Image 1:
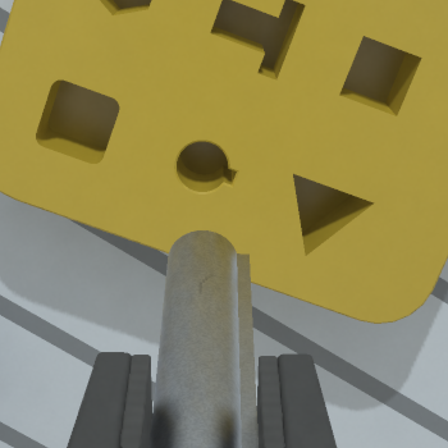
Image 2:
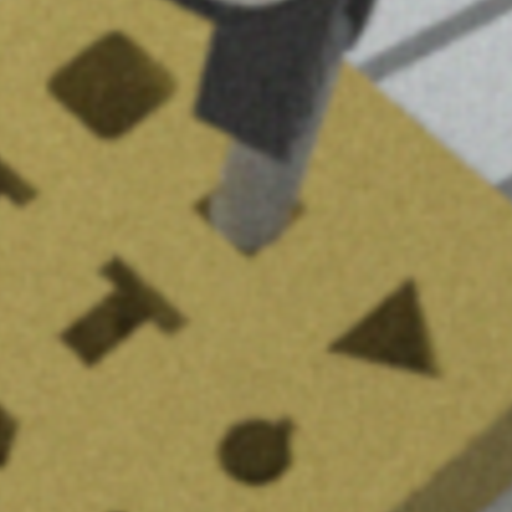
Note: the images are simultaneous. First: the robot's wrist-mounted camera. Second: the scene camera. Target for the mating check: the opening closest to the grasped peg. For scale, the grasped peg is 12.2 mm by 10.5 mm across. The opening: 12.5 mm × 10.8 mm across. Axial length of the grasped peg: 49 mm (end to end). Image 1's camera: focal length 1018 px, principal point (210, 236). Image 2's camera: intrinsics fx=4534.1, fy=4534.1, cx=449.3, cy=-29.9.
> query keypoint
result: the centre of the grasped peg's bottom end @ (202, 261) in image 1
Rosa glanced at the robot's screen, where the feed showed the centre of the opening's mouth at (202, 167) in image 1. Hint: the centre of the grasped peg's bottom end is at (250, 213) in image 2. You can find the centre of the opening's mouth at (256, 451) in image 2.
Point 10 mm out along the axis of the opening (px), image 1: (201, 179)
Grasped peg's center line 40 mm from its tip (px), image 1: (196, 431)
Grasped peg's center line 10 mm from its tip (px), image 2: (261, 178)
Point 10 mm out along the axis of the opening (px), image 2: (254, 416)
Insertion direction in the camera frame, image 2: [-0.02, 0.57, 0.82]
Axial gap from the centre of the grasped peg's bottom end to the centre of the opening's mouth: 62 mm
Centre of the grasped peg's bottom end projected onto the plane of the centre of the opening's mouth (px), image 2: (258, 442)
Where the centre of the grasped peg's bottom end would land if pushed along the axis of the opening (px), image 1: (208, 165)
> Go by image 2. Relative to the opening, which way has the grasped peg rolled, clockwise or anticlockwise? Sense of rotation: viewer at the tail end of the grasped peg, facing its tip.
Anticlockwise
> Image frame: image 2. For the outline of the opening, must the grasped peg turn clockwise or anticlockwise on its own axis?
Clockwise
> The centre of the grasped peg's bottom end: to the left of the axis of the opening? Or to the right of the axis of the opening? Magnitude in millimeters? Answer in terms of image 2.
0 mm
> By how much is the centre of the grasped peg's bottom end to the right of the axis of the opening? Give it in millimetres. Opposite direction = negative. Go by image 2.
0
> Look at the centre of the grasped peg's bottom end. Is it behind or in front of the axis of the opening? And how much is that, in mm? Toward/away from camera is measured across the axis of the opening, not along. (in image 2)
Behind, 1 mm
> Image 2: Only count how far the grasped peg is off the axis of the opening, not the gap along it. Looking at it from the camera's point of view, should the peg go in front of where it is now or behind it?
front
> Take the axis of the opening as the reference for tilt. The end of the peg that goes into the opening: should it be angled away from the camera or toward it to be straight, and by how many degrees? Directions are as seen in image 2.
Toward the camera, 5°
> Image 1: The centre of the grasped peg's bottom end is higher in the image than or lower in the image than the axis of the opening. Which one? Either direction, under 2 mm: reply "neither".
neither
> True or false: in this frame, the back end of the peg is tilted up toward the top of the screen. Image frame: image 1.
False
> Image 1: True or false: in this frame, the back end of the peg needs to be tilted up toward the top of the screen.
True
